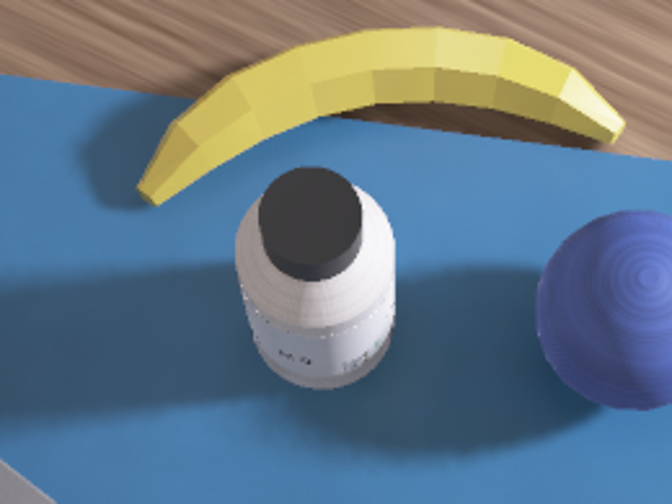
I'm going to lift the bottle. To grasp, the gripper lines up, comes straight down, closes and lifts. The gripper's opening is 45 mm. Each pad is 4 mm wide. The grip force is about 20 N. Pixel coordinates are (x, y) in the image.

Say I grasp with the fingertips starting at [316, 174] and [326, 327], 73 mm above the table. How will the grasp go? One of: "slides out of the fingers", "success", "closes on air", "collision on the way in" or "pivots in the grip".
success
